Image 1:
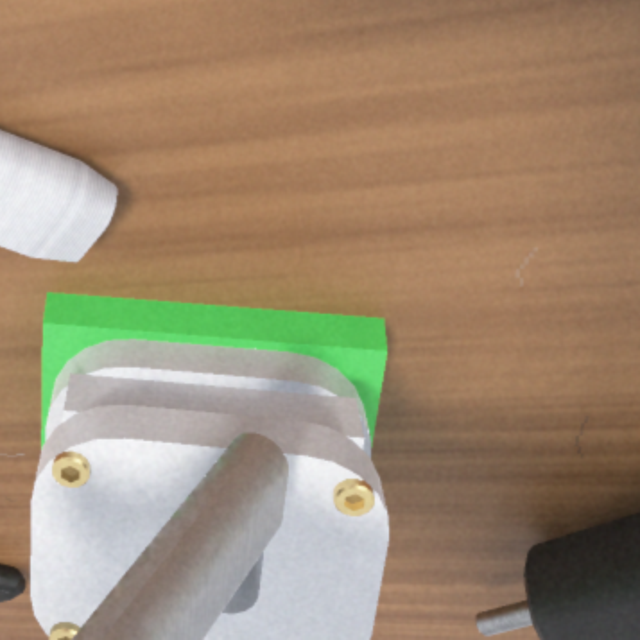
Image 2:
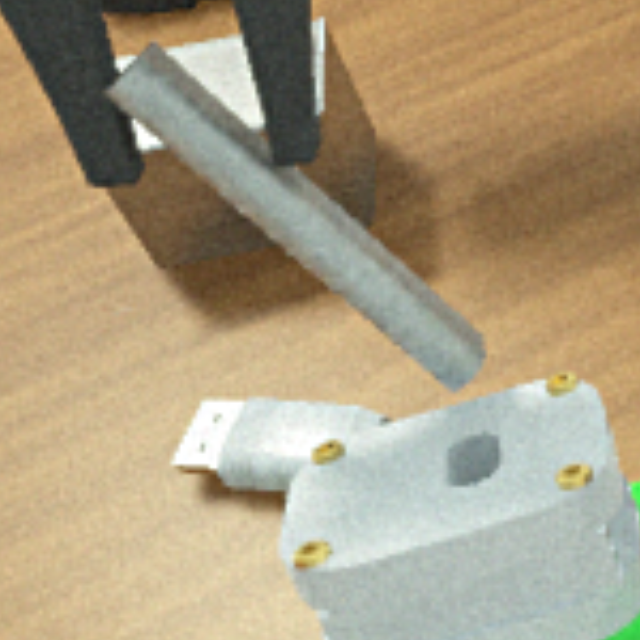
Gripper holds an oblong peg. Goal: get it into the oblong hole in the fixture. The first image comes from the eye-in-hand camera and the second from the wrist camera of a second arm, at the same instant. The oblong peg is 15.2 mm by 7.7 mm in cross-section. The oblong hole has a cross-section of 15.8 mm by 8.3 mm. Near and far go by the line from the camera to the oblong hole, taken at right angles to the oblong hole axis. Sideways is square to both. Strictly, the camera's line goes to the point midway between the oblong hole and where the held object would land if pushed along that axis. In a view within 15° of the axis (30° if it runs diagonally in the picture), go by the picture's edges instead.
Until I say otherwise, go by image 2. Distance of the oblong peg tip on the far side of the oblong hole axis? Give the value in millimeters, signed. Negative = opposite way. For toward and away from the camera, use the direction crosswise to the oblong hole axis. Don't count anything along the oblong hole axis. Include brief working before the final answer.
Image 2: tip at [467, 363], oblong hole at [472, 459]
Image 1: tip at [256, 483], oblong hole at [230, 571]
Let g be the gap along the axis, d the offset away from image 2's camera, and s the offset to the right in image 2
s ≈ 4.4 mm
In image 2 it looks 14.5 mm out along the axis: 0.9 g + 0.43 d = 14.5
In image 1 it looks -10.4 mm out along the axis: 0.7 g - 0.71 d - 0.03 s = -10.4
Solving: g = 6.3 mm, d = 20.6 mm
Final answer: +20.6
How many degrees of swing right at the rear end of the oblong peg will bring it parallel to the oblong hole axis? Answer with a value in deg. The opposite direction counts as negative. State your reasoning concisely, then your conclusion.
Tip at [467, 363]
50 mm back along its center line: [207, 135]
If it were straight, that would be at [351, 56]
The difference has a component of 164.4 px left
At about 7.33 px/mm, that's 164.4 / 7.33 = 22.4 mm
Its rear end leans asin(22.4 / 50) = 27° that way, so its tip points right
Final answer: +27
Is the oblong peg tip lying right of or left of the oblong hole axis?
Right
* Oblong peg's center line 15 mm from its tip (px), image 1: [202, 556]
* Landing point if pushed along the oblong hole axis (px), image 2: [480, 397]
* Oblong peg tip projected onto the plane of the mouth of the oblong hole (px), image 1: [254, 451]
